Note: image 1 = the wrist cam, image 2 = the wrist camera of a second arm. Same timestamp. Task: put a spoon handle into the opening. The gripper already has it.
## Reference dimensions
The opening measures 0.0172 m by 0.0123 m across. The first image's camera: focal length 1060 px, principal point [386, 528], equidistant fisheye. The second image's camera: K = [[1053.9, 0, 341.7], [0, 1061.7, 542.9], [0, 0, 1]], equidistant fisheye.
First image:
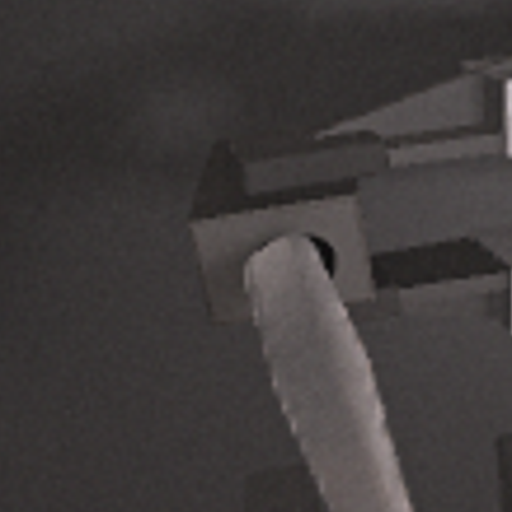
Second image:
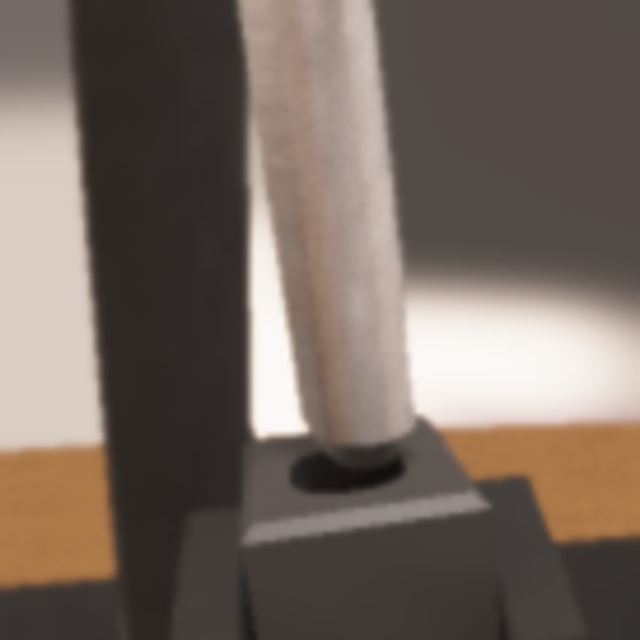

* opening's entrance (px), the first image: [294, 264]
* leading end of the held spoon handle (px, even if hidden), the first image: [278, 259]
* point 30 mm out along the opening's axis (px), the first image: [292, 324]
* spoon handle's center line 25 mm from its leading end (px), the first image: [295, 304]
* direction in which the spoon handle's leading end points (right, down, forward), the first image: [-0.21, -0.56, 0.80]
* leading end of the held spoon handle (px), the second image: [360, 451]
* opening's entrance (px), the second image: [346, 468]
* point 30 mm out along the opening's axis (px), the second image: [308, 185]
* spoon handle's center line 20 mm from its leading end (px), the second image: [338, 274]
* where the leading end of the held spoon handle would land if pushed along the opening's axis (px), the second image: [361, 458]
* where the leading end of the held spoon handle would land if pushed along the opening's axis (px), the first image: [278, 257]
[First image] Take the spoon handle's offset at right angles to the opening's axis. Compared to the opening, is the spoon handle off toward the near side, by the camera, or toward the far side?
Toward the near side, 1.2 mm.
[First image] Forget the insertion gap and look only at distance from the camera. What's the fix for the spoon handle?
Move it away from the camera.
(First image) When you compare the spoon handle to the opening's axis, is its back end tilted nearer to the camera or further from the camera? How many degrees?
2 degrees nearer
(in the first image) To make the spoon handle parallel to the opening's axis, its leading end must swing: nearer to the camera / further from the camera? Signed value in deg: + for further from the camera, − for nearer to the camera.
-2
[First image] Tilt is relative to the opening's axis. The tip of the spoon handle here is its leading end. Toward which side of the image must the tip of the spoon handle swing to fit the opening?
Right
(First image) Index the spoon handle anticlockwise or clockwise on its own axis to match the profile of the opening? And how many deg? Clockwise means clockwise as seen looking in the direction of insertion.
21 degrees clockwise
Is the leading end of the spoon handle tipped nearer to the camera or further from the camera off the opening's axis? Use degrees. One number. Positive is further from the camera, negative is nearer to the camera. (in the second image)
8
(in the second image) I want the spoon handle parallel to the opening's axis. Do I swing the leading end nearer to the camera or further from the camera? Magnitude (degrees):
8 degrees nearer
